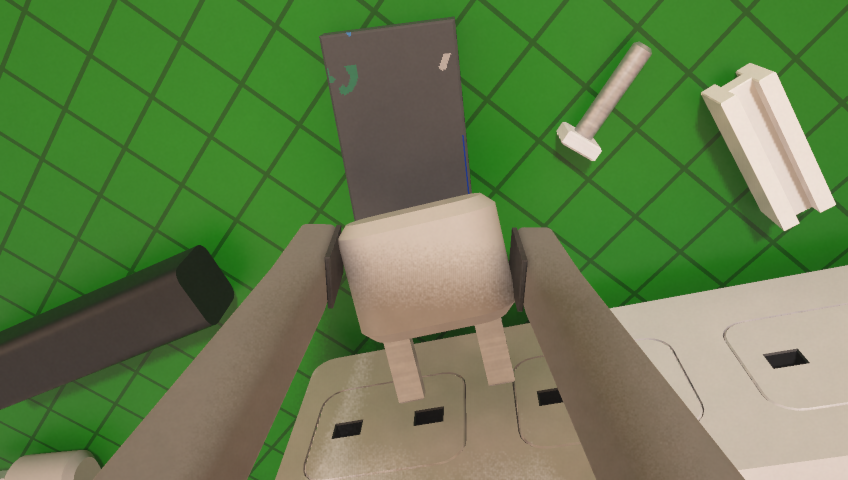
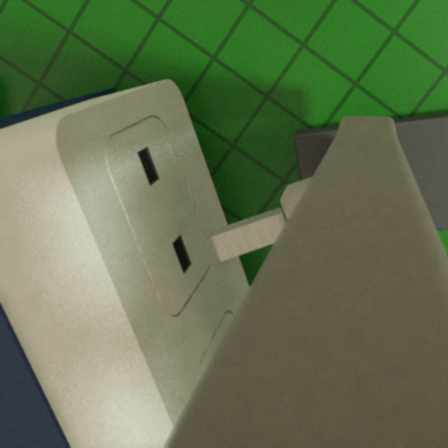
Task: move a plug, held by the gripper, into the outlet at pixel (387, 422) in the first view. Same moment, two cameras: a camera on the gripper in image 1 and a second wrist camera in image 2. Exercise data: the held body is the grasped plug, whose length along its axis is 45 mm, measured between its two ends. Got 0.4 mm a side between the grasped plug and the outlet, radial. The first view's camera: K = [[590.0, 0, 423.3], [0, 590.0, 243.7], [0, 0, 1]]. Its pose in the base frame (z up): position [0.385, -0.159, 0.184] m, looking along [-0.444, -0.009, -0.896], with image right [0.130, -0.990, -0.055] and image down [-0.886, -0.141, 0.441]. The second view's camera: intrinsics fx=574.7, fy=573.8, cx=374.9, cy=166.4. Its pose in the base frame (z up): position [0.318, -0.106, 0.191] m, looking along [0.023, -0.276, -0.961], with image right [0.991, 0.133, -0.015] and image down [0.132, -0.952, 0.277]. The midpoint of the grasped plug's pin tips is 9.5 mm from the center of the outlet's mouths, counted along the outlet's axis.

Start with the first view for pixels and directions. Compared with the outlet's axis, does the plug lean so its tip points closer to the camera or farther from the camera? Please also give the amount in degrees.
closer, 16°
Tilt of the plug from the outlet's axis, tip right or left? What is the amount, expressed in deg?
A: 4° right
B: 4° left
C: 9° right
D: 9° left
B
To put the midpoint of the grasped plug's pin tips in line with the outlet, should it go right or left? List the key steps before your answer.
Tip at (457, 390), outlet at (387, 422)
Gap along the axis ≈ 9.5 mm
Pushed straight in, it lands at (465, 419)
Its miss has a component of 74.9 px right
Scale that way ≈ 3.96 px/mm
Offset = 74.9 / 3.96 = 18.9 mm
Final answer: left
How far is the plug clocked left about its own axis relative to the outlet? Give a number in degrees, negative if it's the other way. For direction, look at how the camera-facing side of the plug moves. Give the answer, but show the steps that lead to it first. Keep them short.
Across its tip, its midline runs from (400, 401) to (514, 378)
Matched to the outlet, that would run from (400, 400) to (515, 380)
So it's rolled about 3° right
Final answer: -3
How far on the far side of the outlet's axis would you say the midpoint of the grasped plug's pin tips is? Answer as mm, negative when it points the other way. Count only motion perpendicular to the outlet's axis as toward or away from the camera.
-9.0
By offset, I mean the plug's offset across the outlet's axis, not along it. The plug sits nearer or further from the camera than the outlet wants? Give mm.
Nearer, 9.0 mm.
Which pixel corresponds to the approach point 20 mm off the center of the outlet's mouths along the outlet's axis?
(365, 361)
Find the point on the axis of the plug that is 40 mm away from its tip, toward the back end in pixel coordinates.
(418, 230)
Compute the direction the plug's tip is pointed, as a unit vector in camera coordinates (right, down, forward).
[0.23, 0.96, 0.14]
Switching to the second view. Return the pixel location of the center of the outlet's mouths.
(165, 210)
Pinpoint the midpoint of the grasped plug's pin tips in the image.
(230, 288)
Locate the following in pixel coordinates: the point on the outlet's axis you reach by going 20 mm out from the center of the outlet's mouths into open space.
(249, 190)
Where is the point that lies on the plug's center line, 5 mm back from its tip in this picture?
(251, 280)
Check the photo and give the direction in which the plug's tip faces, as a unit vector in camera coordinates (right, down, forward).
[-0.93, 0.31, -0.19]
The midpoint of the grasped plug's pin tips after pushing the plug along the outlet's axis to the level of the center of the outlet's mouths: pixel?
(191, 297)
